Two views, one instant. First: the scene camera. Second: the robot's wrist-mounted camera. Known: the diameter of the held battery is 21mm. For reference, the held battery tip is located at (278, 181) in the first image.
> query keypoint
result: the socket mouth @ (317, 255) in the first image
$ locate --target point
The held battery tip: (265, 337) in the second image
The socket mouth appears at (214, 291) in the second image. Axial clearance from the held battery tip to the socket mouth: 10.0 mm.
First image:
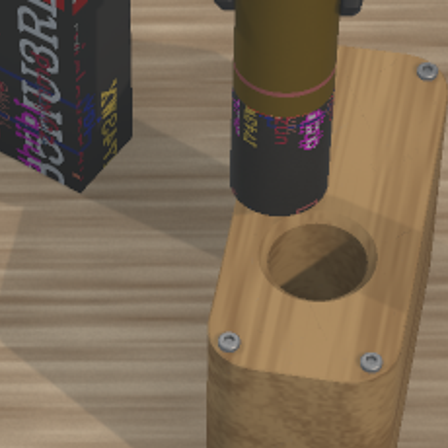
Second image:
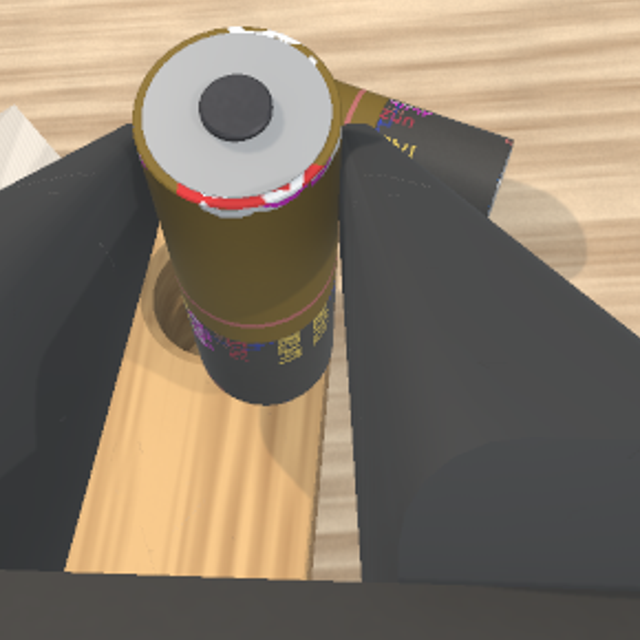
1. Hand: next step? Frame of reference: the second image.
Shift the held battery 7.2 mm left and 13.0 mm away from the camera. Then guide it straight in.
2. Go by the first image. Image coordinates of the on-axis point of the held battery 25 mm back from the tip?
(282, 97)
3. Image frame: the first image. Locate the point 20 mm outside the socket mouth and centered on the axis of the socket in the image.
(321, 193)
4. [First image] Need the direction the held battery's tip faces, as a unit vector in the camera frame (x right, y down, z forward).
[0.03, 0.59, 0.81]
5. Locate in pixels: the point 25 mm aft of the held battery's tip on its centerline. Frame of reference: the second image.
(257, 278)
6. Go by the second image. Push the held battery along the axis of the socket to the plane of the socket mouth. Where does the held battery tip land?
(267, 359)
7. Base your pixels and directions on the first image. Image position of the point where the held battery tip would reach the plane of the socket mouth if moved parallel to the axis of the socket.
(277, 212)
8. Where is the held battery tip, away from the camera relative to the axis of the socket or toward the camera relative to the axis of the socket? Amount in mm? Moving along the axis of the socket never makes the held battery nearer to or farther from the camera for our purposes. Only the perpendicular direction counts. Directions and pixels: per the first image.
Away, 11.7 mm
